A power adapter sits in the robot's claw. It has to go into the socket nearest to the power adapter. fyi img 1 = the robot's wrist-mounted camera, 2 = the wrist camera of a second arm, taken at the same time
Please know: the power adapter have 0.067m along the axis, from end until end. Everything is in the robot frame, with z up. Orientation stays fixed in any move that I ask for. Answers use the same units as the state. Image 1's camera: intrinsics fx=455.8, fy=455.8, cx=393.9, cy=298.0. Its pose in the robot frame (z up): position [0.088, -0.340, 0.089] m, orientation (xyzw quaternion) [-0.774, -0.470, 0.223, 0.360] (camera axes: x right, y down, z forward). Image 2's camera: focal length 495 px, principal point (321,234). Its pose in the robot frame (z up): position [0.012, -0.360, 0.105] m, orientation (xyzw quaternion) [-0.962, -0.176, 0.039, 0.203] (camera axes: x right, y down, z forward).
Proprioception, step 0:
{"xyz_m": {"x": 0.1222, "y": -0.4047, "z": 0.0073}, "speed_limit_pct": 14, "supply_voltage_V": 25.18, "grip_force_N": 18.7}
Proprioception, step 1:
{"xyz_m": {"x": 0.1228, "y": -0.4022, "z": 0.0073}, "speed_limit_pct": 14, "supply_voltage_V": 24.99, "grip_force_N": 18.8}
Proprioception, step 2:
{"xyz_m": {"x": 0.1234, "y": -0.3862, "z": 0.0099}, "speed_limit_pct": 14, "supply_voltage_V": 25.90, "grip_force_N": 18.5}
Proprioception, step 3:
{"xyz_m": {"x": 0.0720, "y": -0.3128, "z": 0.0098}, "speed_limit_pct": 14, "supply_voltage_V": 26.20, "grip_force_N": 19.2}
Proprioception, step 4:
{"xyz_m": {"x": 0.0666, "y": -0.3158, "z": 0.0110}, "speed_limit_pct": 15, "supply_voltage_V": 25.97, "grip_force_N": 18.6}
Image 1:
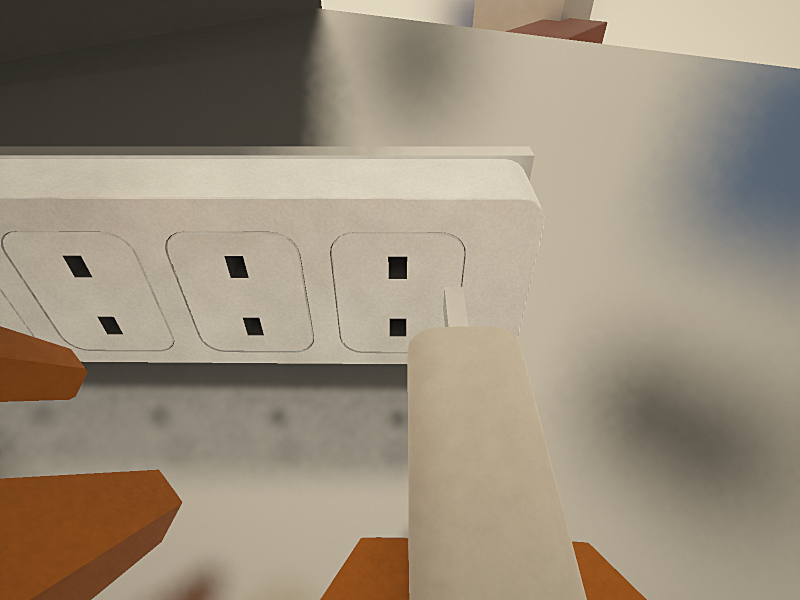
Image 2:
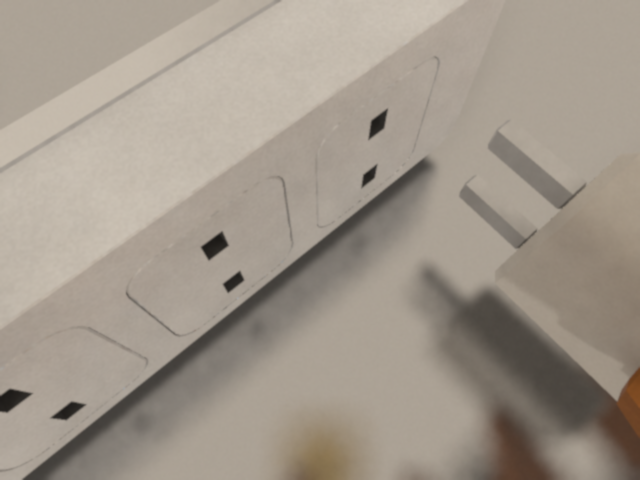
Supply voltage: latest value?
25.97 V
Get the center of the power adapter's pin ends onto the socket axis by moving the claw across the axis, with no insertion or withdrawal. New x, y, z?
{"x": 0.0606, "y": -0.3270, "z": 0.0042}
